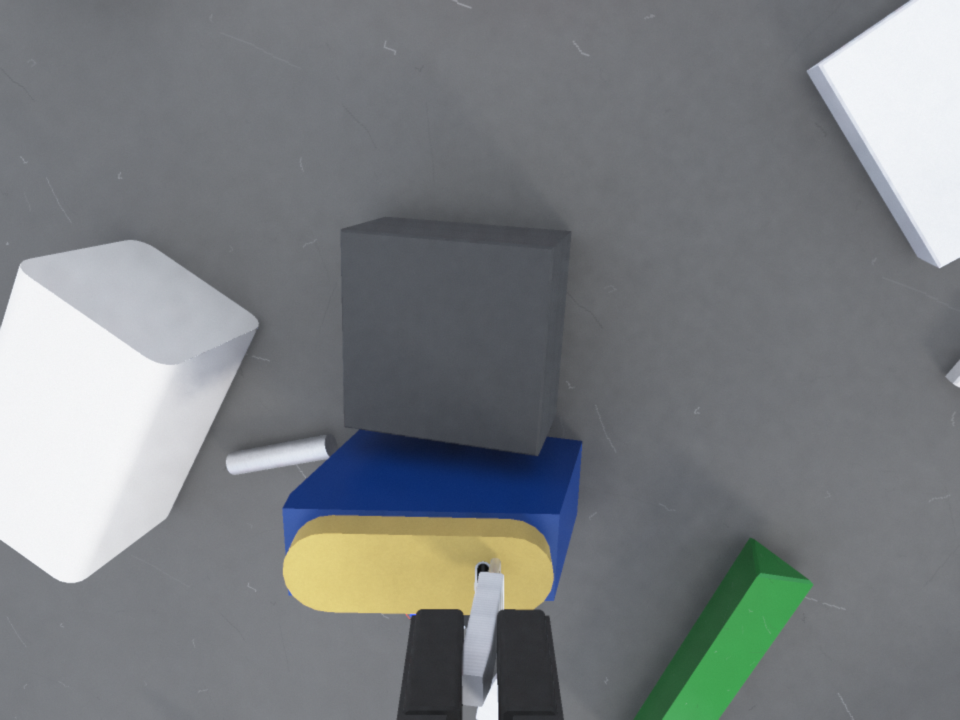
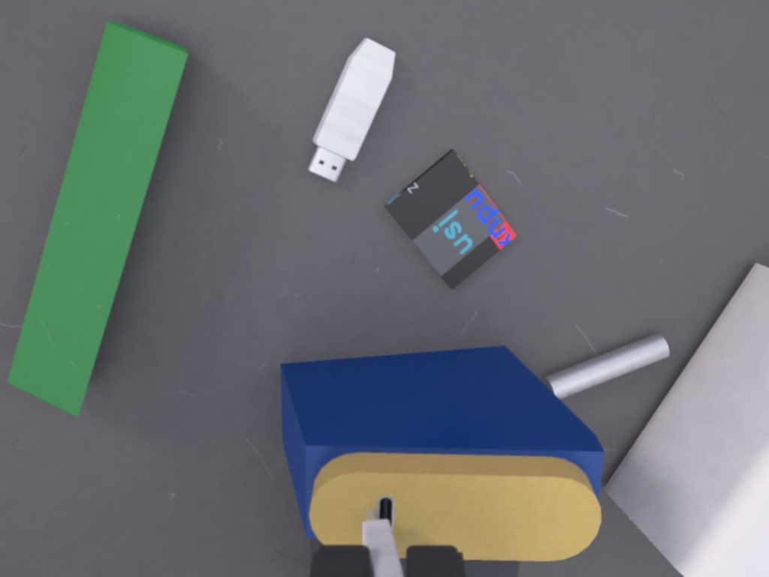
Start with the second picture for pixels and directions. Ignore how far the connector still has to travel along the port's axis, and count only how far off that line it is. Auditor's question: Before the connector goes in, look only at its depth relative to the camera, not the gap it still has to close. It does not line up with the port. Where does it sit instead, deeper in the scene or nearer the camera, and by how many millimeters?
Deeper in the scene, 3 mm
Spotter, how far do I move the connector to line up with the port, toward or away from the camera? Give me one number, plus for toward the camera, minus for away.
+3 mm
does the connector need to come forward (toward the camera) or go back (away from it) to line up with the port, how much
forward, 3 mm
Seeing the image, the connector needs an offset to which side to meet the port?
The right
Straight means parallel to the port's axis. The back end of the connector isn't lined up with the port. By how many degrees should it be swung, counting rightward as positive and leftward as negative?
-8°
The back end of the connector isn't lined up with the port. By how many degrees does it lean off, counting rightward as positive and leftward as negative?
+8°
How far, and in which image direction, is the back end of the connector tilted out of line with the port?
8° to the right
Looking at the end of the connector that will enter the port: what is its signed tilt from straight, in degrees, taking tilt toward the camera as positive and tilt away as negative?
-5°
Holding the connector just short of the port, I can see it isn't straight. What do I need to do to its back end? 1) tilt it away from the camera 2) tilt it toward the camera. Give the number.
1
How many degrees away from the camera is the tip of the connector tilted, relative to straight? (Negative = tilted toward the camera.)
5°
